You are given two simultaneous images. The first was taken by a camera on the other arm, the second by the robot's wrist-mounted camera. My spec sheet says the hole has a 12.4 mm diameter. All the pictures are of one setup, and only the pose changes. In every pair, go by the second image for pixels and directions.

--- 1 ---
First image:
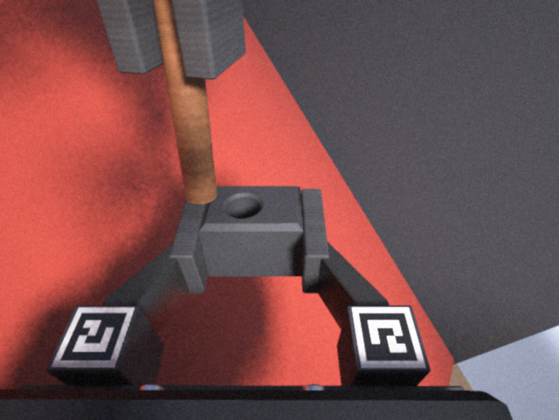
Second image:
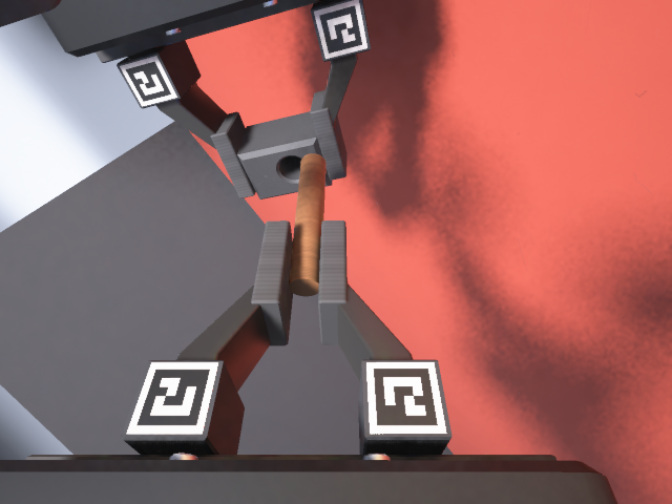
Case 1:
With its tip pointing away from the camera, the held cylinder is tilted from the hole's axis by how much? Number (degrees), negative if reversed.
-5
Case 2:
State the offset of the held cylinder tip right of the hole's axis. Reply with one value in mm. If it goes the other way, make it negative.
8.0
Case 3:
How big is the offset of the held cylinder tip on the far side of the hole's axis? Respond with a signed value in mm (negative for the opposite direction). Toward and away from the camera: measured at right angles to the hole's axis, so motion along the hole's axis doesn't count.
-11.4
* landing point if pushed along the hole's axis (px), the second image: [314, 149]

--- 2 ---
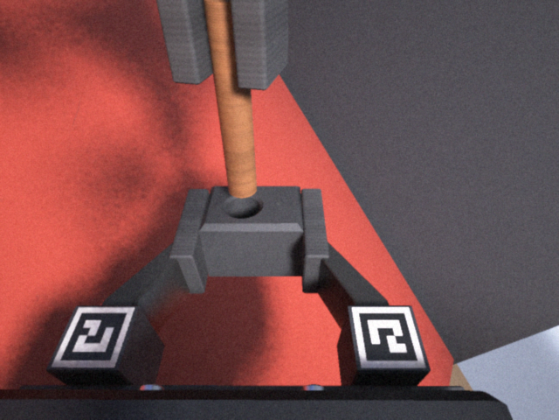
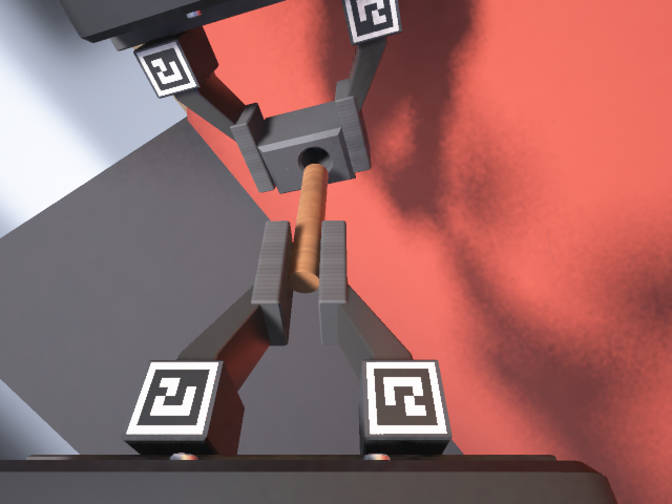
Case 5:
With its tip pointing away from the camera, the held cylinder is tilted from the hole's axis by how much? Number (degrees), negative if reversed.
2
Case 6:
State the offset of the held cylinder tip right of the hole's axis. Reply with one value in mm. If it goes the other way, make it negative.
0.4
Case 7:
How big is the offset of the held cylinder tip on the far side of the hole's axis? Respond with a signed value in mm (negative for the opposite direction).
1.8
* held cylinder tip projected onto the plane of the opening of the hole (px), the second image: [316, 165]

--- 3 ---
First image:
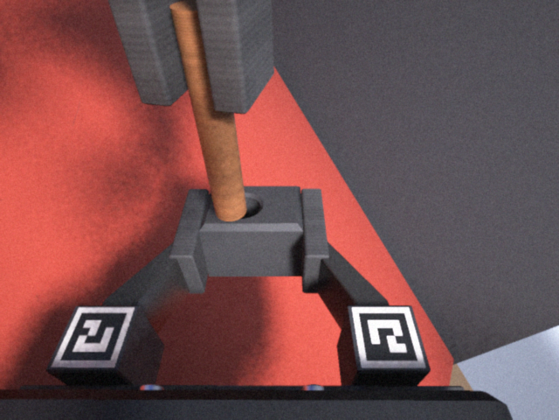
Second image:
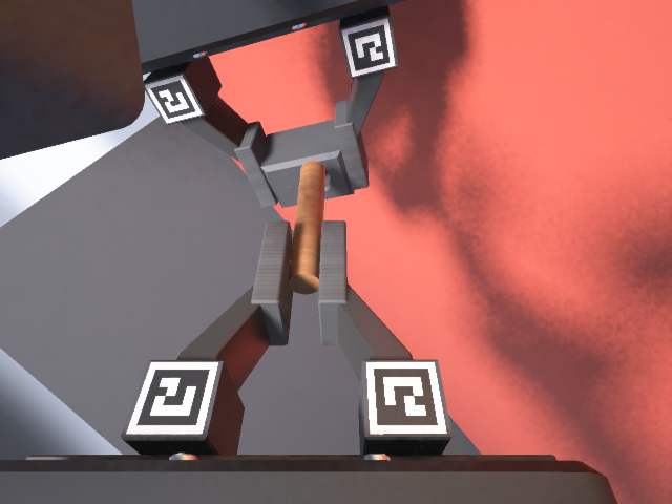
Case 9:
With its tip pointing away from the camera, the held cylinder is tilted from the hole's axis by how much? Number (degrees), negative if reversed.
4
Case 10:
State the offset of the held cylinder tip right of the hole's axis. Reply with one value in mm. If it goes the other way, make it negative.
-1.4
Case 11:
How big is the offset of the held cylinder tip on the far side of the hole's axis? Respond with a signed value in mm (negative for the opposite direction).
-10.7
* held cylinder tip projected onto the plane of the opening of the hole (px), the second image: [313, 160]

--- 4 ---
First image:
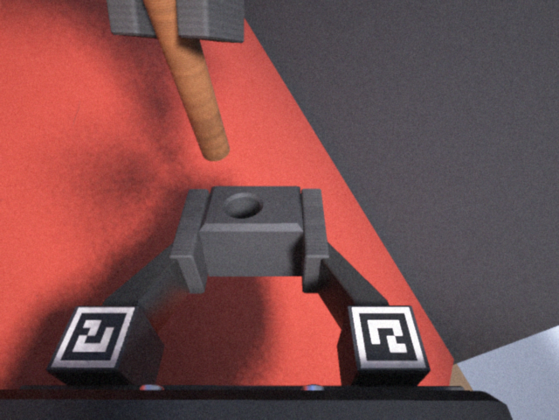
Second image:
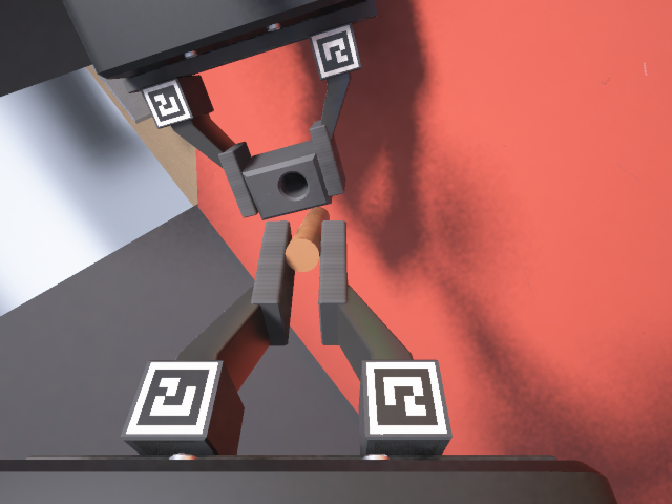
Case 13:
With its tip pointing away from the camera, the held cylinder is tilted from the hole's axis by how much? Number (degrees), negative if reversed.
16
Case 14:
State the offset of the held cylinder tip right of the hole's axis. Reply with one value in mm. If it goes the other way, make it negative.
13.3
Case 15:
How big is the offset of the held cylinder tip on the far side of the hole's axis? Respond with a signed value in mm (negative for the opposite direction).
5.1
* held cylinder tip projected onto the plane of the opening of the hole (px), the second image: [320, 202]

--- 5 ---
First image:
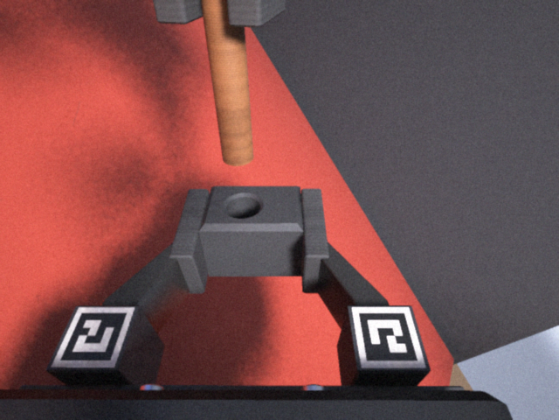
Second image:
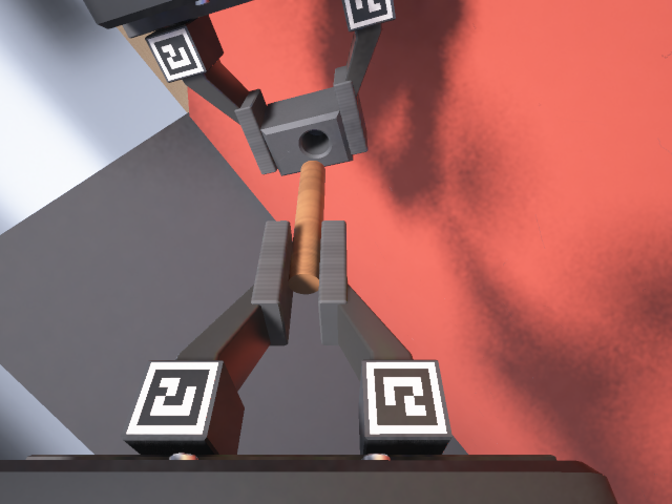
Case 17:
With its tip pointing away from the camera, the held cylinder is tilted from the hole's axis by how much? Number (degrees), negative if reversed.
0
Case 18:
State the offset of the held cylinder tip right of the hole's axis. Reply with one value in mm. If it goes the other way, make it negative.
0.0
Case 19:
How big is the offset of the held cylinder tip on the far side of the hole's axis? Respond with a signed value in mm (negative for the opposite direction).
0.0
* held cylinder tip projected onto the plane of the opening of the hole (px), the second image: [315, 144]
